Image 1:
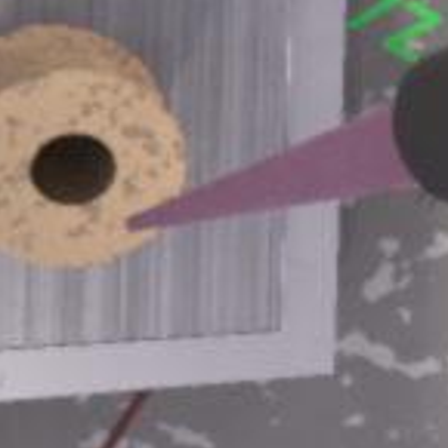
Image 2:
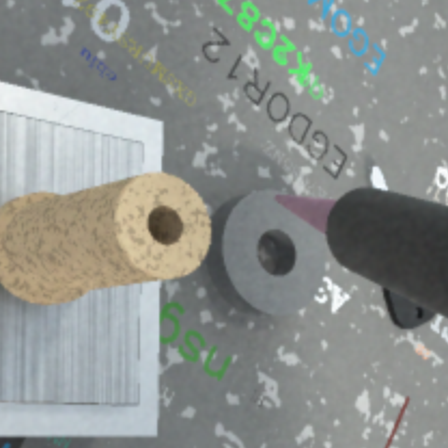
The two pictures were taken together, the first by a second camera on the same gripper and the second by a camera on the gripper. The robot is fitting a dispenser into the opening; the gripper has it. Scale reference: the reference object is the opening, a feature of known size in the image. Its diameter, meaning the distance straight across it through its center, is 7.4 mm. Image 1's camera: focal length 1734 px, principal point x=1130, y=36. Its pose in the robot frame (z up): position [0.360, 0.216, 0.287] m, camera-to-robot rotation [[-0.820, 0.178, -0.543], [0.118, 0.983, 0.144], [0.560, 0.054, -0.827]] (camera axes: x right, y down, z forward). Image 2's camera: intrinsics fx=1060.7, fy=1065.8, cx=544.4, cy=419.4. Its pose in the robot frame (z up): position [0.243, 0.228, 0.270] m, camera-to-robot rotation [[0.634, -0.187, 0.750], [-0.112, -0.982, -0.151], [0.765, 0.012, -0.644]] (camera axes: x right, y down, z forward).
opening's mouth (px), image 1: x=73, y=169
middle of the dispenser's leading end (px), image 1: x=133, y=223
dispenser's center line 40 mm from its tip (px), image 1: x=415, y=141
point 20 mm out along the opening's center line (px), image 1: x=86, y=195
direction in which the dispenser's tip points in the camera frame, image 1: [-0.81, 0.20, 0.56]
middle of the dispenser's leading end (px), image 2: x=279, y=198
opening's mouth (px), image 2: x=165, y=225
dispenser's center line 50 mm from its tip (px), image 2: x=378, y=234
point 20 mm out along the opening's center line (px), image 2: x=225, y=213
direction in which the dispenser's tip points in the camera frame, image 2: [-0.46, -0.27, 0.85]
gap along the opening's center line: 38.8 mm
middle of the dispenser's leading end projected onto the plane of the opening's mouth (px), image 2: x=154, y=223
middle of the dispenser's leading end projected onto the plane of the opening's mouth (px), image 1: x=100, y=168

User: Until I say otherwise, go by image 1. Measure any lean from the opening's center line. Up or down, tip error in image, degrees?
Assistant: Down 14°

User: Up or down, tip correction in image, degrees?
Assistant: Up 14°

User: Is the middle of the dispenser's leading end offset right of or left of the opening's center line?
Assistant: right

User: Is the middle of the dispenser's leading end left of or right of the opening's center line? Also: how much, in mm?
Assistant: right, 2.3 mm

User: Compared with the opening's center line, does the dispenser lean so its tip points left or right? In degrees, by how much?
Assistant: left, 21 degrees
